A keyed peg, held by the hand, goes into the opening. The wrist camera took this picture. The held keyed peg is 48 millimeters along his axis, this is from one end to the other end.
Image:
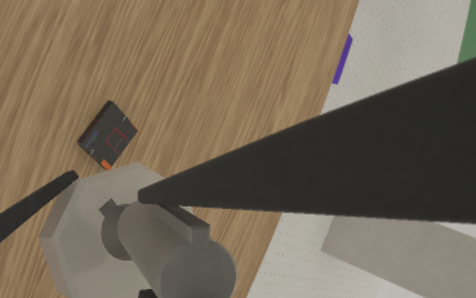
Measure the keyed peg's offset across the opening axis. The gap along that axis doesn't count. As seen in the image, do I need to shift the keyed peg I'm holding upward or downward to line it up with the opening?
downward
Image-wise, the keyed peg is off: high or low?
High
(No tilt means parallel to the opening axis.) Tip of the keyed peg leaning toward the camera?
No
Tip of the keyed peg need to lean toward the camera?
Yes
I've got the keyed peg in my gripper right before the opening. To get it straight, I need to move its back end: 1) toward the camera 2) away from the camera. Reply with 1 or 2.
2
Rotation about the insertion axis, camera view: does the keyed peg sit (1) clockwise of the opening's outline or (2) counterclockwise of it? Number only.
1
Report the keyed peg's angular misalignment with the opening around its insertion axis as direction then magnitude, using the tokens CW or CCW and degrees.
CW 37.1
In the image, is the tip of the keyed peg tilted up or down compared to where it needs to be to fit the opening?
up
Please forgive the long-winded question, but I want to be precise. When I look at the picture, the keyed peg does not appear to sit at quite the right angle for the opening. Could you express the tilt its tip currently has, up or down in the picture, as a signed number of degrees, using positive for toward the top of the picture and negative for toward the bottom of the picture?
+12.4°
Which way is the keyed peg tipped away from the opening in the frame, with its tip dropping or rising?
rising
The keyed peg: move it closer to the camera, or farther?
Closer
